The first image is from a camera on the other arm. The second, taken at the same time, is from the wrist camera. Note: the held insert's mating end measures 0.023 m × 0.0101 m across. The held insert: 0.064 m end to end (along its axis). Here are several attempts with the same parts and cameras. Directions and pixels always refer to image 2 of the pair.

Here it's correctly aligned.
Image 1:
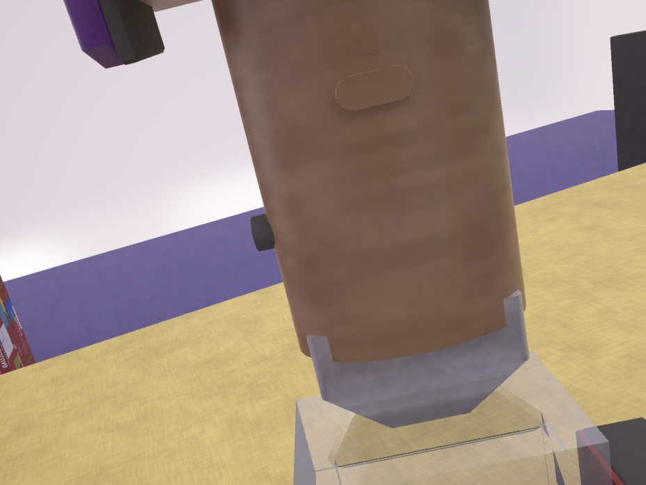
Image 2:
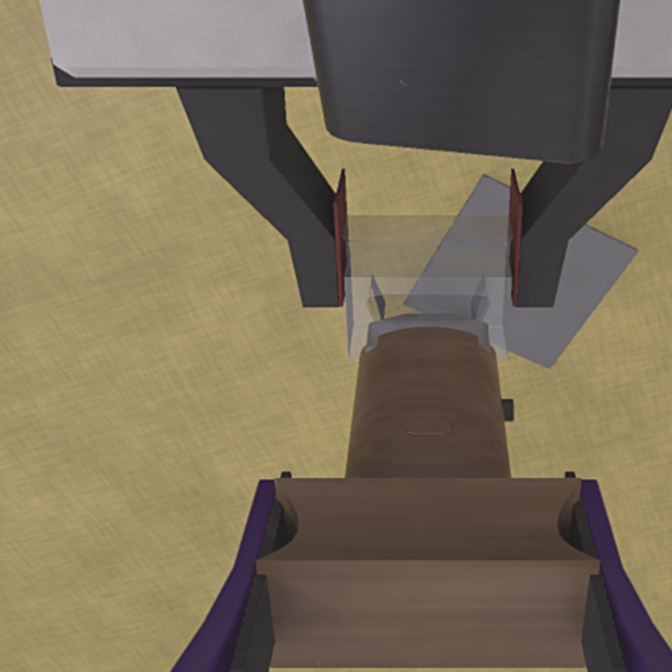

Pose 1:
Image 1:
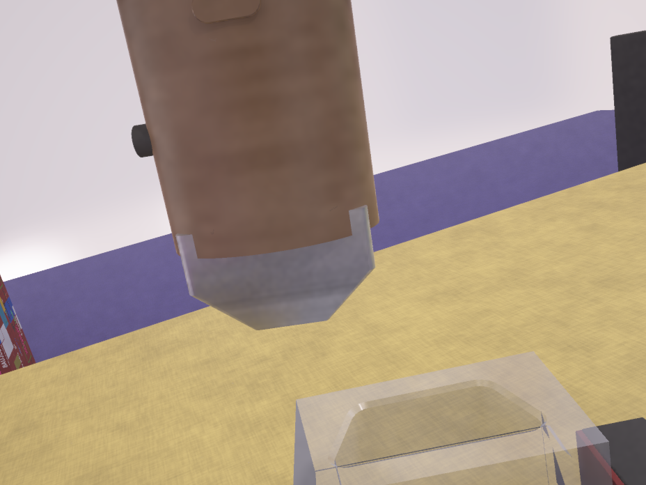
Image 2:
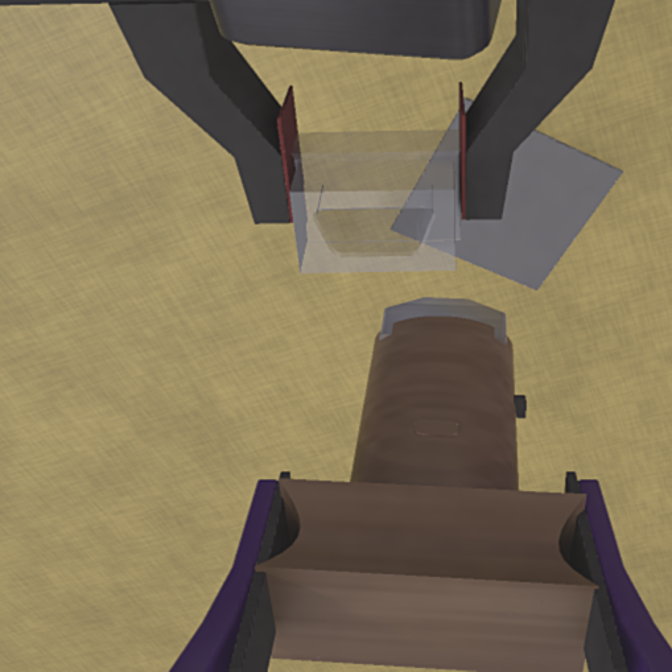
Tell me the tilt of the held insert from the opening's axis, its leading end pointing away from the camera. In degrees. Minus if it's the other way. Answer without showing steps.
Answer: 0
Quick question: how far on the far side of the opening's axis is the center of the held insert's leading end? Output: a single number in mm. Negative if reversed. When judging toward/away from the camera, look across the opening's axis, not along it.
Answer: 9.0
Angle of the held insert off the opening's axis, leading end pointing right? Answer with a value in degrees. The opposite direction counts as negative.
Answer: 4
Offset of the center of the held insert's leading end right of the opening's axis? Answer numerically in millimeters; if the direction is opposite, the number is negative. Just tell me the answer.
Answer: 14.7
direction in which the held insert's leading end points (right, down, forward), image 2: [0.06, -0.52, 0.85]
